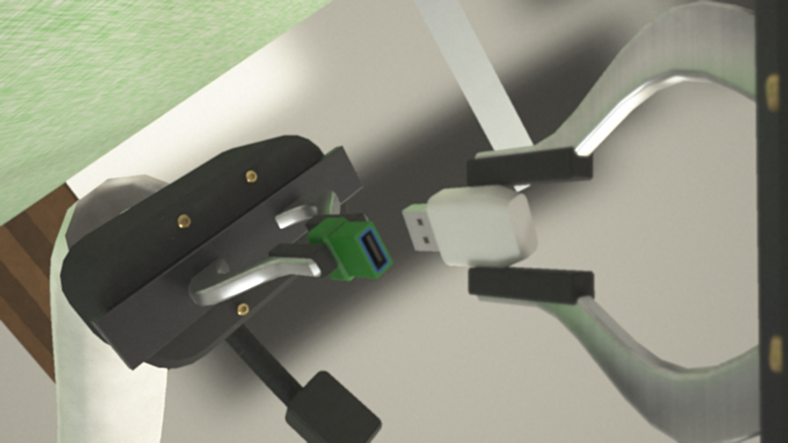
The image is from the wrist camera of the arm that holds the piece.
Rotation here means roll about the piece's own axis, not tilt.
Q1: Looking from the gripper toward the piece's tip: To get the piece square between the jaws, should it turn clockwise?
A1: yes

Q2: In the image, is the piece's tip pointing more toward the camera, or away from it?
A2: away

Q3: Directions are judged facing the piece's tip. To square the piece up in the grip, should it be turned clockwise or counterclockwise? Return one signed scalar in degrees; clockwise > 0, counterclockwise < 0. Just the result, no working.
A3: -24.8
